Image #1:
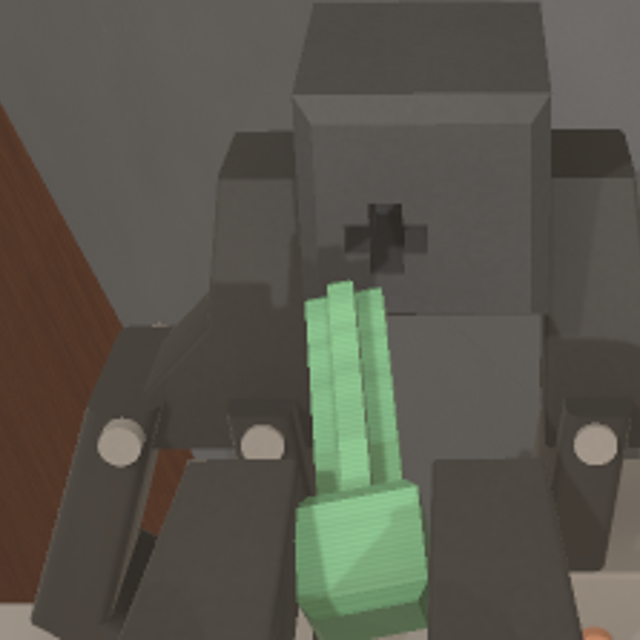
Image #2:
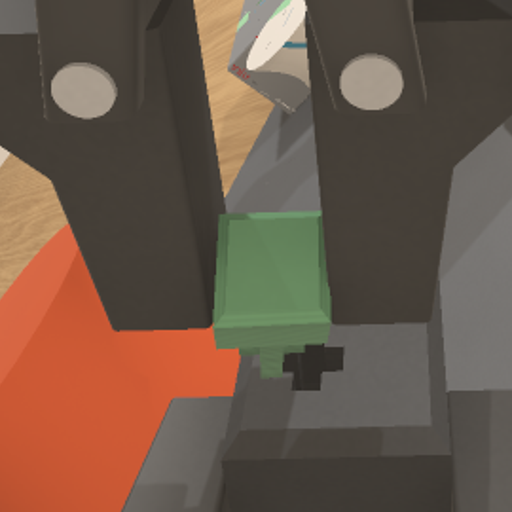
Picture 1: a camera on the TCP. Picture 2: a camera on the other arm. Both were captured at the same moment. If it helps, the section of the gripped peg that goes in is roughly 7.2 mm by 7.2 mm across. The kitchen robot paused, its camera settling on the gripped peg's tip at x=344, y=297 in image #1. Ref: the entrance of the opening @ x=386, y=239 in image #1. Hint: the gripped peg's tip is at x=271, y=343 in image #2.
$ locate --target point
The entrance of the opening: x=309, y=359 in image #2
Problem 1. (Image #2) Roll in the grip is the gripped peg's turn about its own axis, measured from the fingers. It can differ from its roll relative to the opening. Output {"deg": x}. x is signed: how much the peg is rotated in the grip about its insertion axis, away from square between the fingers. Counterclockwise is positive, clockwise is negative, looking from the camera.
{"deg": 4}

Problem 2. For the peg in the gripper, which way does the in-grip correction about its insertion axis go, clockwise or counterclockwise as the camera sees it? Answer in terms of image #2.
clockwise

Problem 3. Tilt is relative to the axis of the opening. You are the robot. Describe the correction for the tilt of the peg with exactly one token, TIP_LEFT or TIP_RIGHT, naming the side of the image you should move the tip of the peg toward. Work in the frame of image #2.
TIP_RIGHT

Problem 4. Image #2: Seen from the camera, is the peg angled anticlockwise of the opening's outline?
Yes

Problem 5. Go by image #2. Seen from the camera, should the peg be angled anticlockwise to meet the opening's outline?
No

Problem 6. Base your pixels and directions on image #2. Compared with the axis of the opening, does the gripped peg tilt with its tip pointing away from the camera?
Yes

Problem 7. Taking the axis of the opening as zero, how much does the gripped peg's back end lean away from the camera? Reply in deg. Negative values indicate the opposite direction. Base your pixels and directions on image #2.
-26

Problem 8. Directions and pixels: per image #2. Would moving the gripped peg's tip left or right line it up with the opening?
Right

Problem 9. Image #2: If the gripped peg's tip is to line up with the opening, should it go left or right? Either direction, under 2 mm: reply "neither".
Right

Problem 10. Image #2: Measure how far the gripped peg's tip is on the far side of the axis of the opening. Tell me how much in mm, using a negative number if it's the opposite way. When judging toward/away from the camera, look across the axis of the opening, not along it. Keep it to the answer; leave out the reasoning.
-1.4

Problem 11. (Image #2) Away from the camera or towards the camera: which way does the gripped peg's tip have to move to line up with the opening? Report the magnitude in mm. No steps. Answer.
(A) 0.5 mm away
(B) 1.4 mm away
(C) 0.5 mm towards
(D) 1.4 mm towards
B
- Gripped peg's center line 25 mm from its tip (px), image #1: x=370, y=604
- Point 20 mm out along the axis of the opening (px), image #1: x=371, y=399
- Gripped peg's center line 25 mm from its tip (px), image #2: x=273, y=267
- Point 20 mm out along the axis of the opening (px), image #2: x=294, y=231
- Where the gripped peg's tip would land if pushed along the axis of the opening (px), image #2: x=276, y=376
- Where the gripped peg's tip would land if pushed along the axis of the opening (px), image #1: x=349, y=258

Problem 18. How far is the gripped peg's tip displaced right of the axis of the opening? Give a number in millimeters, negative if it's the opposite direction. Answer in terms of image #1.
-3.3

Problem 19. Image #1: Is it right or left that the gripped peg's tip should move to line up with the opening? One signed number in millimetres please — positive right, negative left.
3.3
